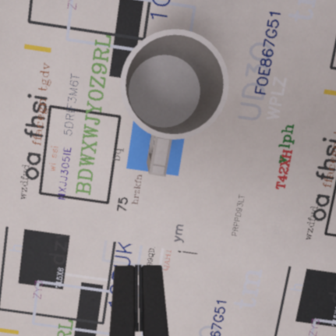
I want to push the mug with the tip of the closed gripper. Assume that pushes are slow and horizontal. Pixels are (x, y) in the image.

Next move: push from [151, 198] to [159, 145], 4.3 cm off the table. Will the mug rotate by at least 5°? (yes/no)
no

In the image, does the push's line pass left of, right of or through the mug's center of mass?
Through it

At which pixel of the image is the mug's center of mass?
[166, 97]
